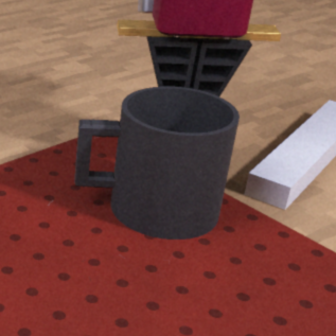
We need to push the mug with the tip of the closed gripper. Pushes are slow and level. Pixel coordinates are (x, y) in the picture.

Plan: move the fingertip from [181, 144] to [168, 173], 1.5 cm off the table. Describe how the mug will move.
It slides along with almost no turn.
